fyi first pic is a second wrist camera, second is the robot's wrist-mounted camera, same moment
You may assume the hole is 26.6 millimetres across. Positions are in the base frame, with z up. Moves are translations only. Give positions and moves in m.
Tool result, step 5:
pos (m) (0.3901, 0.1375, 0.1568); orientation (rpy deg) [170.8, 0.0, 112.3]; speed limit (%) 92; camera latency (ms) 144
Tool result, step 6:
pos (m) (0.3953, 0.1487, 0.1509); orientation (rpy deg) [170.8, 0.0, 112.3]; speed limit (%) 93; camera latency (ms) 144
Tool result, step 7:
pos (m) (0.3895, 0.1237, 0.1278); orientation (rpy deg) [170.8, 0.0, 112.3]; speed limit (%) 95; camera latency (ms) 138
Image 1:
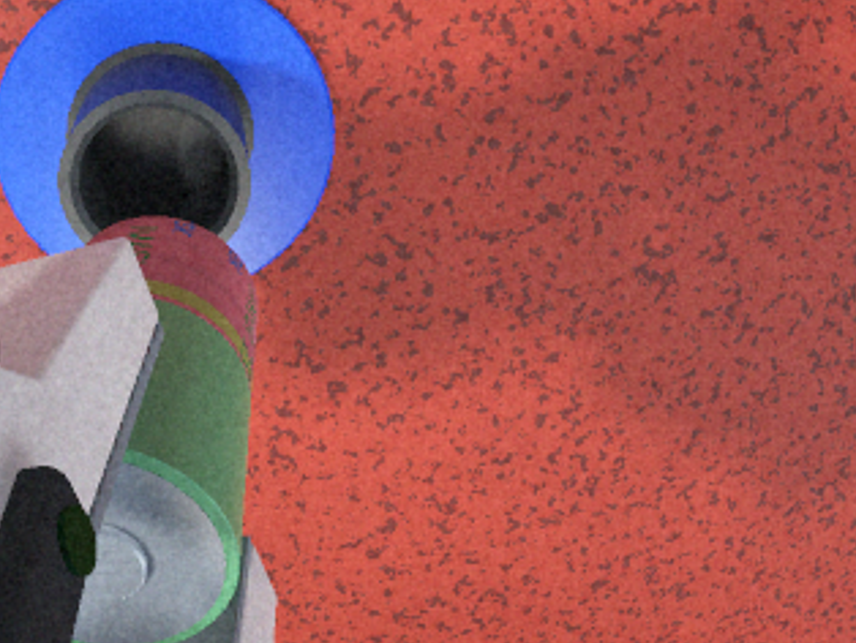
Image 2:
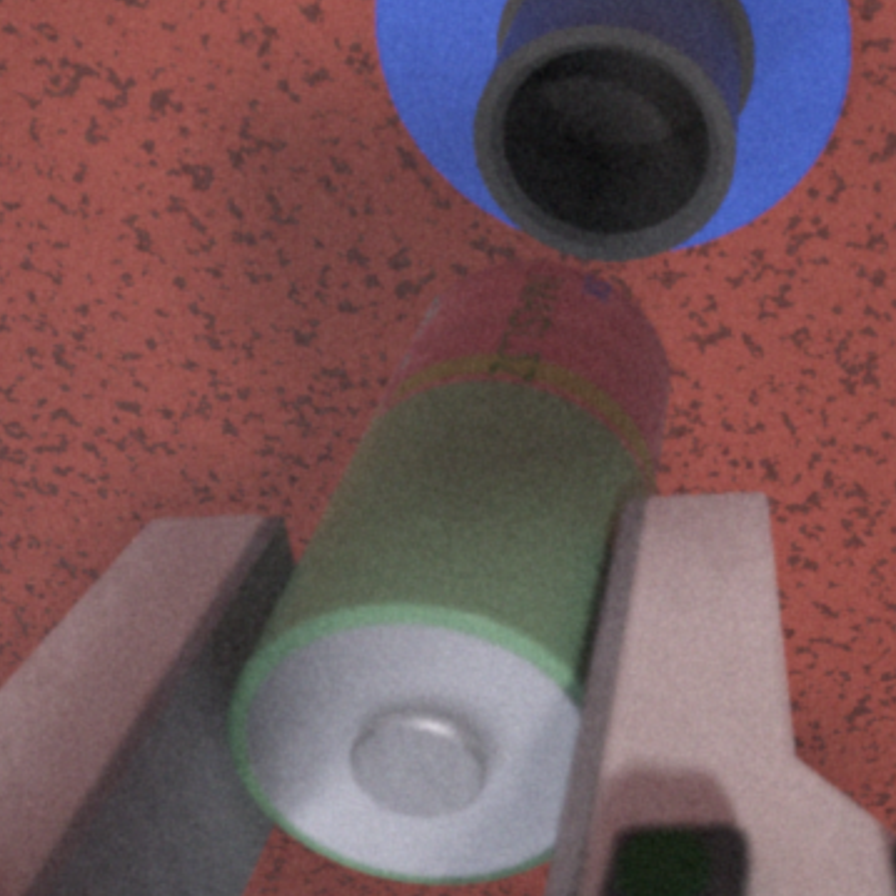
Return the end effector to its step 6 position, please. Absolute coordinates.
(0.3953, 0.1487, 0.1509)
